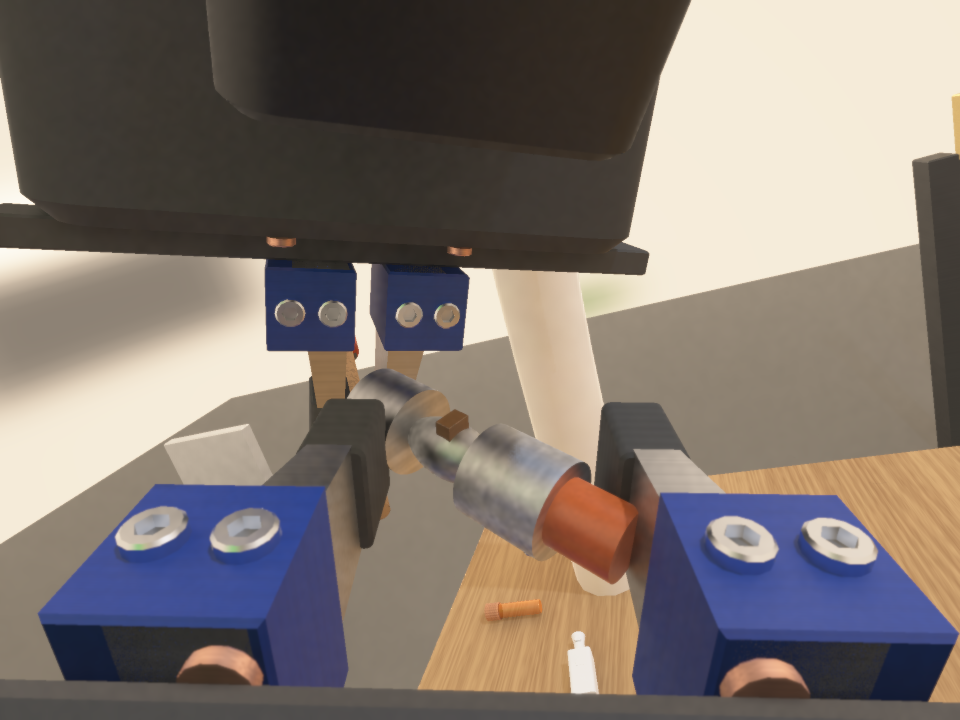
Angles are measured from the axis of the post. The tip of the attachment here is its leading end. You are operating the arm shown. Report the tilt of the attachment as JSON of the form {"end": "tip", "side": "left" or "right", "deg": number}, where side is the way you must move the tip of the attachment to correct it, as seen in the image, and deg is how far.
{"end": "tip", "side": "right", "deg": 32.5}
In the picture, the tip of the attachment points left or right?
left
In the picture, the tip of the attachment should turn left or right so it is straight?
right
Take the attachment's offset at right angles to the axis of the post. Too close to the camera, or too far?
Too close.
